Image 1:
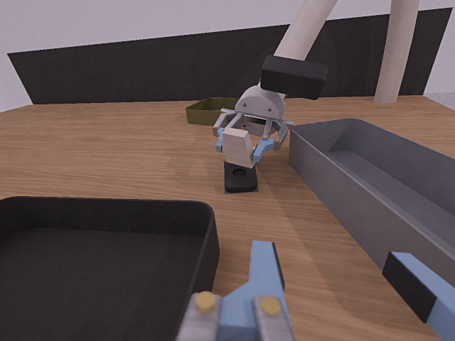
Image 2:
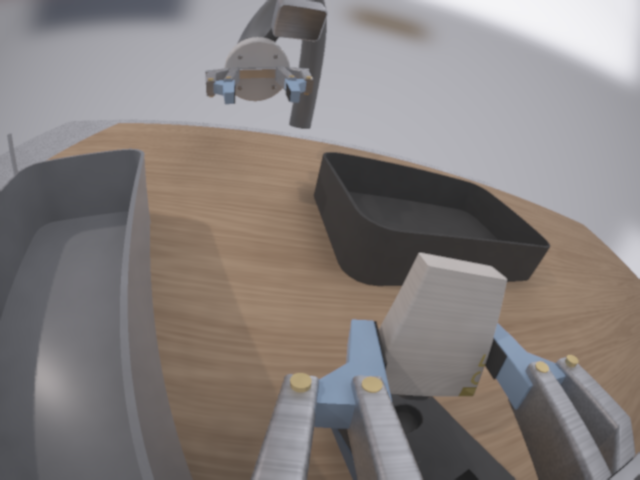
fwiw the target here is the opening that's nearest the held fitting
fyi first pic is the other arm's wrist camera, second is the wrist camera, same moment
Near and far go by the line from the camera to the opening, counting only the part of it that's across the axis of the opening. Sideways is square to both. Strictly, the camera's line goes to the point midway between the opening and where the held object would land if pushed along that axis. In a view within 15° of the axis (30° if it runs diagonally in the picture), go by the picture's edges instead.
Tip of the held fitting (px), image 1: x=239, y=162
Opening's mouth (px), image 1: x=239, y=172
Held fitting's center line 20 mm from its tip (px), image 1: x=237, y=151
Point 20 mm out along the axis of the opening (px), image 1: x=238, y=161
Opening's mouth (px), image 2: x=401, y=418
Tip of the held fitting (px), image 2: x=413, y=389
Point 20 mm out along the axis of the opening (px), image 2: x=417, y=385
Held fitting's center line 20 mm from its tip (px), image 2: x=433, y=346
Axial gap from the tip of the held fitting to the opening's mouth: 18.1 mm
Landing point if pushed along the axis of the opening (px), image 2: x=399, y=418
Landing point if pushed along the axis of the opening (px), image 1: x=240, y=172
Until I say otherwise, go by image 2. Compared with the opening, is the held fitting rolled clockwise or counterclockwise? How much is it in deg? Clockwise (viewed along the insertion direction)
Clockwise, 28 degrees
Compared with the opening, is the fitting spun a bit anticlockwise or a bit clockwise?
clockwise
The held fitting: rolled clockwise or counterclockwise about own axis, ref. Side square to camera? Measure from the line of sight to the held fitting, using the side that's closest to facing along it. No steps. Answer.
Counterclockwise
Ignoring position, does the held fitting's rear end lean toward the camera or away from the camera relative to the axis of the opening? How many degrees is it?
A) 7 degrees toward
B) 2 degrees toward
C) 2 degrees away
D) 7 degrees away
C
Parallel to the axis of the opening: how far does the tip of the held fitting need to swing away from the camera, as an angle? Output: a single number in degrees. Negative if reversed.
2
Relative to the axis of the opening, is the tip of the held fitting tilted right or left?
Left
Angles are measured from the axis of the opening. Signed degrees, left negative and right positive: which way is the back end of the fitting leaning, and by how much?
+3°
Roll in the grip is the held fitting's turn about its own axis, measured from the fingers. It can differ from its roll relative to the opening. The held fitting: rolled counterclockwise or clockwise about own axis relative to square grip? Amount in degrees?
Clockwise, 4 degrees
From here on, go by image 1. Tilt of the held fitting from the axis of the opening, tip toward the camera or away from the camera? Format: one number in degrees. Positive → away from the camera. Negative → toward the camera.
-1
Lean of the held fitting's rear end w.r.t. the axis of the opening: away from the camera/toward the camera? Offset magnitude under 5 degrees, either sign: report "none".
none
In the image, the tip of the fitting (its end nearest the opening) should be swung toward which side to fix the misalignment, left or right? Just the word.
left
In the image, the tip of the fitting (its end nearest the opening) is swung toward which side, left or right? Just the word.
right
